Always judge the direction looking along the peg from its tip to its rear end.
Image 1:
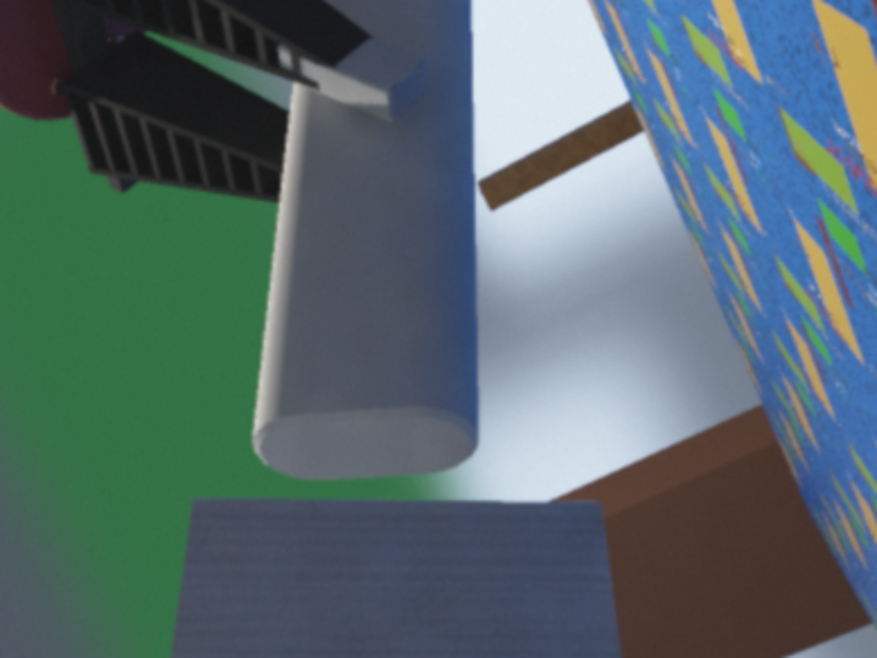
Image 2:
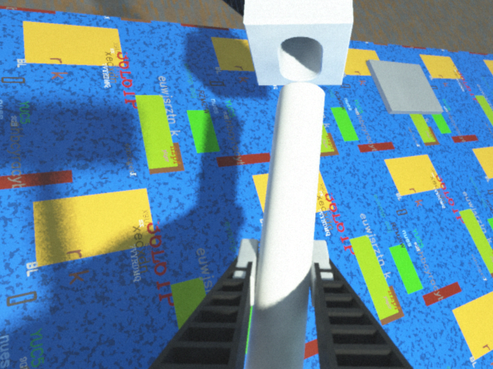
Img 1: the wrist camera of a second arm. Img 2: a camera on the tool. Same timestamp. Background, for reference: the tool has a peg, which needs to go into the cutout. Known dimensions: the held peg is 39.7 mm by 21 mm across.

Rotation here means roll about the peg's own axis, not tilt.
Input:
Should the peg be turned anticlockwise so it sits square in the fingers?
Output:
no
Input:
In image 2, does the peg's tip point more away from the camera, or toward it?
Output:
away
